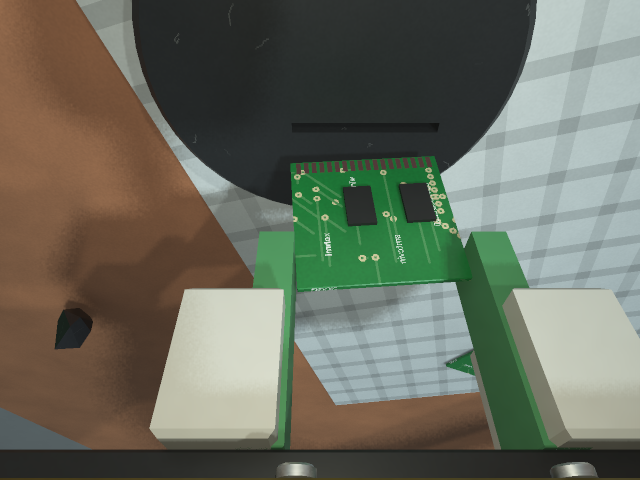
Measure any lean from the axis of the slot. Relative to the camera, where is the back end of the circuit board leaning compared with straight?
Away from the camera
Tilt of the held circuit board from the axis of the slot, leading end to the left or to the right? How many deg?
Left, 3 deg
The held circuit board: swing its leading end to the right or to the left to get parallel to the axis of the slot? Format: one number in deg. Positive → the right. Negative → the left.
3
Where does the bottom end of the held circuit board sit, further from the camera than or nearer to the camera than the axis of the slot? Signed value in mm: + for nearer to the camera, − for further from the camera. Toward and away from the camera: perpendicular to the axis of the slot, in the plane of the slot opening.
-5
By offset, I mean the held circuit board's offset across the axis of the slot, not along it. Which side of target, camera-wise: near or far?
Far.
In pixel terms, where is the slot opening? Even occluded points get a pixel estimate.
(365, 127)
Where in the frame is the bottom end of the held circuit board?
(362, 161)
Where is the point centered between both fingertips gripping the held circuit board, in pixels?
(378, 253)
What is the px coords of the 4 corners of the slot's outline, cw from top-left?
(291, 123), (439, 123), (437, 132), (292, 132)
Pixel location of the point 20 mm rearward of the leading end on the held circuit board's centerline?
(373, 222)
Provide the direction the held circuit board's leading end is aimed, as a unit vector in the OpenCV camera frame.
[-0.07, -0.84, 0.54]
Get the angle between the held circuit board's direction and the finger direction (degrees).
9 deg
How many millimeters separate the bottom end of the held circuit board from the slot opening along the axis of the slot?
8 mm
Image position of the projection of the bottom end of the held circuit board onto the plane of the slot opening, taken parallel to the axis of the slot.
(360, 143)
